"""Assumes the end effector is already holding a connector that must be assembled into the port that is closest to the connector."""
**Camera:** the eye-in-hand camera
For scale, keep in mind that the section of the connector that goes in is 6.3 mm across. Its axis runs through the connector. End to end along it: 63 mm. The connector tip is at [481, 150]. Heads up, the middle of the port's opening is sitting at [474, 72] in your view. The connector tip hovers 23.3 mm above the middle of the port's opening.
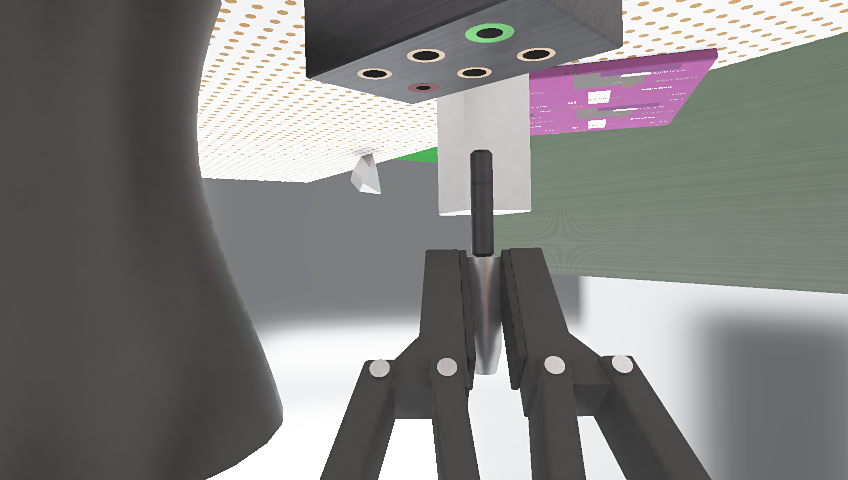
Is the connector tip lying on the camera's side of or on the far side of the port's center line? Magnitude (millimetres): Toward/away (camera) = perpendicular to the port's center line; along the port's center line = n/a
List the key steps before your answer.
Tip at [481, 150], port at [474, 72]
Gap along the axis ≈ 23.3 mm
Pushed straight in, it lands at [479, 68]
Its miss has a component of 4.1 px towards the camera
Scale that way ≈ 1.12 px/mm
Offset = 4.1 / 1.12 = 3.7 mm
Answer: Camera's side, 3.7 mm
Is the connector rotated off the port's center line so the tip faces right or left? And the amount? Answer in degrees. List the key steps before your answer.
Tip at [481, 150]
50 mm back along its center line: [484, 326]
If it were straight, that would be at [484, 326]
The difference has a component of 0.0 px right
At about 3.54 px/mm, that's 0.0 / 3.54 = 0.0 mm
Its back end leans asin(0.0 / 50) = 0° that way
Answer: 0 deg
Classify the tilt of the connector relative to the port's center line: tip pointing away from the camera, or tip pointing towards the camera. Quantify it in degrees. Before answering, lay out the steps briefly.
If it were straight, the connector would be seen about 81° from end-on
It's seen about 81° from end-on
Its back end leans 81 - 81 = 0°
Answer: 0 deg
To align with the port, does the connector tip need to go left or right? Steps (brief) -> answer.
Tip at [481, 150], port at [474, 72]
Gap along the axis ≈ 23.3 mm
Pushed straight in, it lands at [479, 68]
Its miss has a component of 5.3 px right
Scale that way ≈ 3.51 px/mm
Offset = 5.3 / 3.51 = 1.5 mm
Answer: Left
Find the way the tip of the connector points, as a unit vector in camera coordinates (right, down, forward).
[-0.02, -1.00, -0.01]
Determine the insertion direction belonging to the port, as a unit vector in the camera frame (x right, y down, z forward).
[-0.02, -1.00, -0.01]
